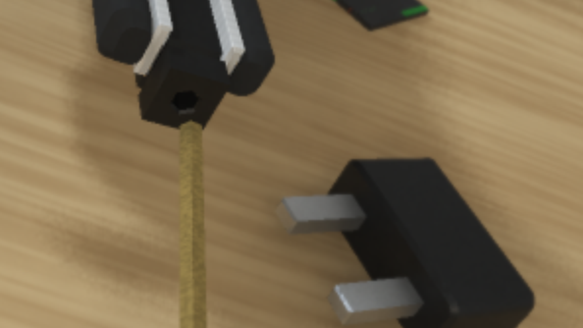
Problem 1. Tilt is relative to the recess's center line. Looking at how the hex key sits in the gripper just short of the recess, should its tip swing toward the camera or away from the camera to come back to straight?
Its tip should swing 4° toward the camera.

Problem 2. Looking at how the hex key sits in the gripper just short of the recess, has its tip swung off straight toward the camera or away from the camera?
Its tip has swung 4° away from the camera.

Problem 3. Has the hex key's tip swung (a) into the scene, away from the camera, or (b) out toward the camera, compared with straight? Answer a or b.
a

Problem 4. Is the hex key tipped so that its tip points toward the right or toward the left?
Its tip points toward the right.
